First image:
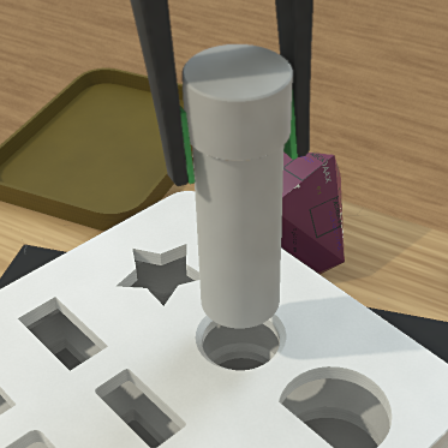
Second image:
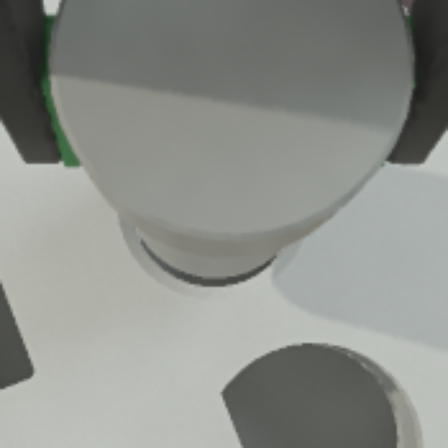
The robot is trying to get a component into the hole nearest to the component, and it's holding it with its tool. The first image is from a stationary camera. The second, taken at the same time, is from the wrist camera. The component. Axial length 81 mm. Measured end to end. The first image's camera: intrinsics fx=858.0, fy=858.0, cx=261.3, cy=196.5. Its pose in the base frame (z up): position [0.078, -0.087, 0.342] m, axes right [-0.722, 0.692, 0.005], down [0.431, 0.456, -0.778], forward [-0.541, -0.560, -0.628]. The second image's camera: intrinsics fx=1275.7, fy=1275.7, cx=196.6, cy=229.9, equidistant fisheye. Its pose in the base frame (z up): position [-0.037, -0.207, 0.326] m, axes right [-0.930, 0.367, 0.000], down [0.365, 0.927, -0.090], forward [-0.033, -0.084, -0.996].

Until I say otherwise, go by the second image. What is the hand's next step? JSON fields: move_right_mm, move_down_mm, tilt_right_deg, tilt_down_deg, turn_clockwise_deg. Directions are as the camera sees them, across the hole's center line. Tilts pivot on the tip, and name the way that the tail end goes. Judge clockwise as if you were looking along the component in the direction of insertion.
{"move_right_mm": 0.0, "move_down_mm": 0.0, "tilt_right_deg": 0, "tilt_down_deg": 0, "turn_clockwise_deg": 0}
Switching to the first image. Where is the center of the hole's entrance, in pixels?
(240, 335)
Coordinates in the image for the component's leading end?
(240, 299)
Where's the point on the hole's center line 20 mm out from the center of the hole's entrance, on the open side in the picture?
(240, 291)
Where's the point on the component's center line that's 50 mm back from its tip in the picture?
(238, 169)
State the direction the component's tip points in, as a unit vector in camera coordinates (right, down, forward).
[-0.01, 0.78, 0.63]
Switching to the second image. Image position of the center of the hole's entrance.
(214, 203)
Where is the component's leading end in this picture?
(215, 189)
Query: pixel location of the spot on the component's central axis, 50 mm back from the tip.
(223, 127)
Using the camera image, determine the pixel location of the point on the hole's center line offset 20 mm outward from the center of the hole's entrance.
(215, 186)
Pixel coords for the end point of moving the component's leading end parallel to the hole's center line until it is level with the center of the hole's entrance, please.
(213, 203)
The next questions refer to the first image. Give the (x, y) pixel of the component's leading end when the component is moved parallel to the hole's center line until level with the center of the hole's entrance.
(240, 335)
